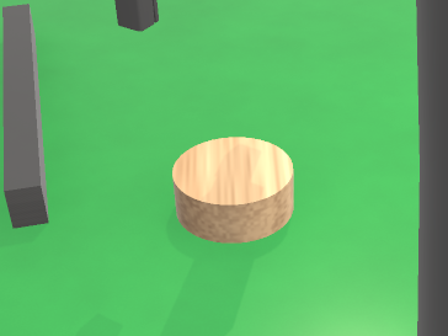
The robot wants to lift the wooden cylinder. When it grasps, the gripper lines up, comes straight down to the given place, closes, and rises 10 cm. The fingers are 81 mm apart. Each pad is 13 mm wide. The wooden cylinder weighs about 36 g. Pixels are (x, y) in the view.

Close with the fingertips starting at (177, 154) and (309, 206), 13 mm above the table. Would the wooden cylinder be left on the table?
No
